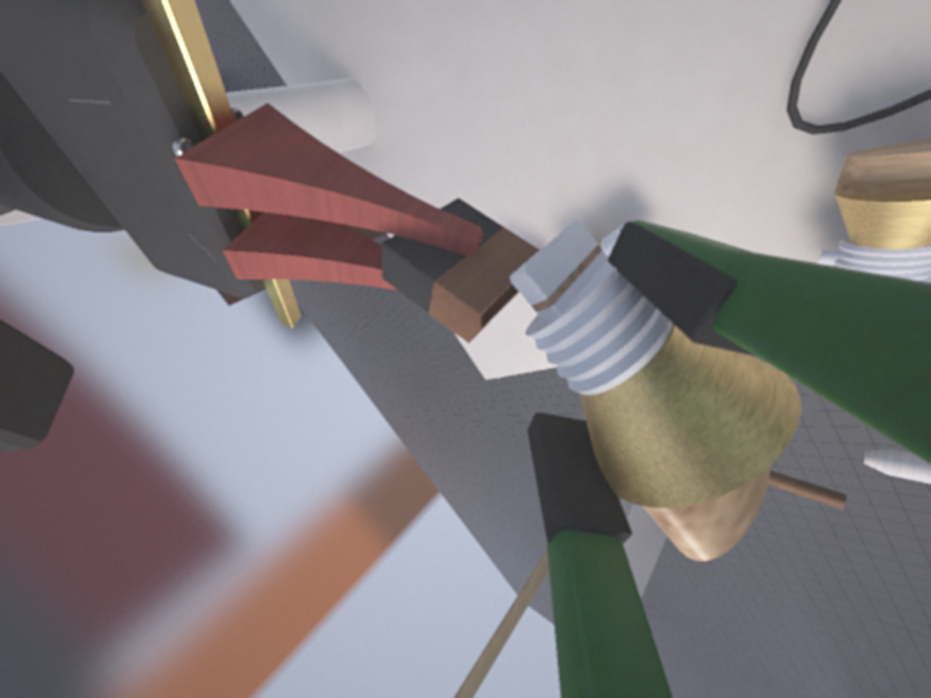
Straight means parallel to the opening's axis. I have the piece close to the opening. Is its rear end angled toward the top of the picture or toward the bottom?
Bottom

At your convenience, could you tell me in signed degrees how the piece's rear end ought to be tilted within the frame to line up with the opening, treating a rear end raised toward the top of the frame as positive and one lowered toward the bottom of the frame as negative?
+16°

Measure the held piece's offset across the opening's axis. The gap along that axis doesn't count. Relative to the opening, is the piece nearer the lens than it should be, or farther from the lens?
Nearer

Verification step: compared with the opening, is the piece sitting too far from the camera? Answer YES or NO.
NO

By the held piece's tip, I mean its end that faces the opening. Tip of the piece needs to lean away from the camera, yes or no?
Yes

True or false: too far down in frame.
False
